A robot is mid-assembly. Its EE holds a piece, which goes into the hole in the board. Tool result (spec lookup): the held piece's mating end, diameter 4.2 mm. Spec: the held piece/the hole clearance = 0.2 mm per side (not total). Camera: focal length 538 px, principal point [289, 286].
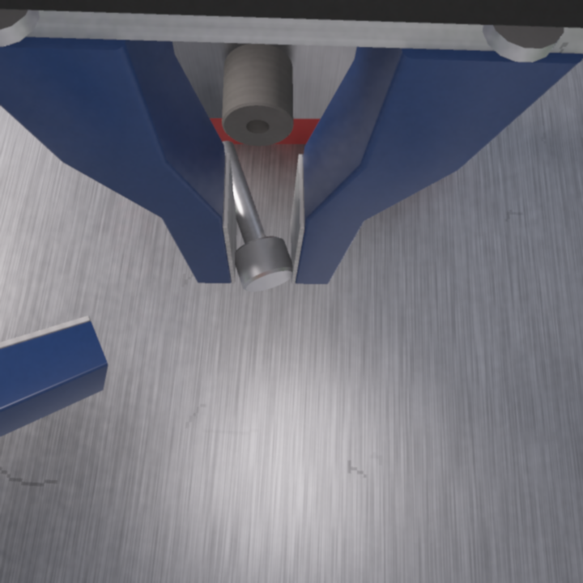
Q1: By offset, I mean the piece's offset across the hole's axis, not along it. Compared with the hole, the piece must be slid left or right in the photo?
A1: Right
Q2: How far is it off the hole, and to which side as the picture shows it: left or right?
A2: 6.5 mm to the left
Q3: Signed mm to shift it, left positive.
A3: -6.5 mm
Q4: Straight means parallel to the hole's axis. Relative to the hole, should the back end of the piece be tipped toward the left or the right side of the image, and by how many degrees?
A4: Toward the left side, 19 degrees
